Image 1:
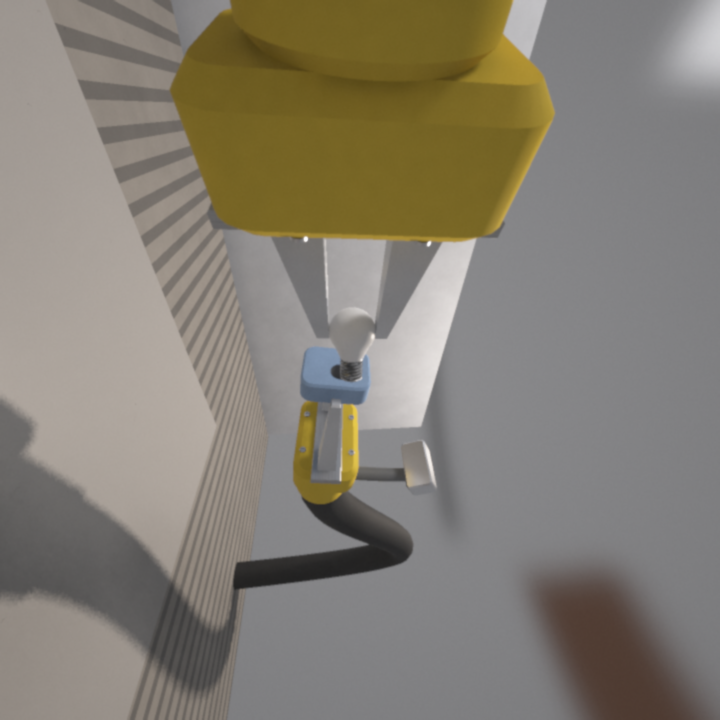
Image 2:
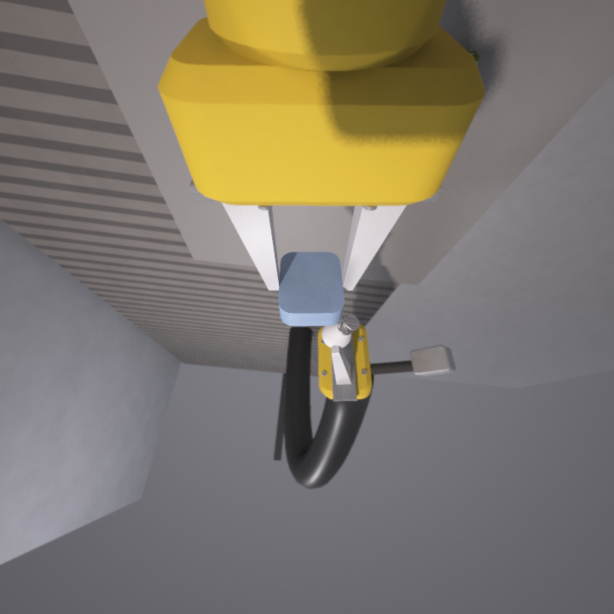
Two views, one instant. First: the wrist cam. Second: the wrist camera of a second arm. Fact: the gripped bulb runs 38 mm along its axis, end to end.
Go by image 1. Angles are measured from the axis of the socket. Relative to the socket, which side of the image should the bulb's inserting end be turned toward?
Left
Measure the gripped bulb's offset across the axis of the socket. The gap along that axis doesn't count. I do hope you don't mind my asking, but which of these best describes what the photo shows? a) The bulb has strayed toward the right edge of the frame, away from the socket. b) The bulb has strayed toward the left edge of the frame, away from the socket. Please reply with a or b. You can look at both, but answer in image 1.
a
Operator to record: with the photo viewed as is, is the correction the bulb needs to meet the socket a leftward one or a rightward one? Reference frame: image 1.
Leftward
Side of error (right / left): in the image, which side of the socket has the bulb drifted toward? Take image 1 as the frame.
Right
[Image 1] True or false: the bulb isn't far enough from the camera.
True
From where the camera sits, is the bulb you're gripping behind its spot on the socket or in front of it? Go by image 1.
In front
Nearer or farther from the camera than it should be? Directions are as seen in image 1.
nearer
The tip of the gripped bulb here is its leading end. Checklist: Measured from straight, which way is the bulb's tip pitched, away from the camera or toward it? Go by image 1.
The tip is pitched 18° toward the camera.
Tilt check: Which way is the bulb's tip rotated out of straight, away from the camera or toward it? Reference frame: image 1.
The tip is rotated 18° toward the camera.
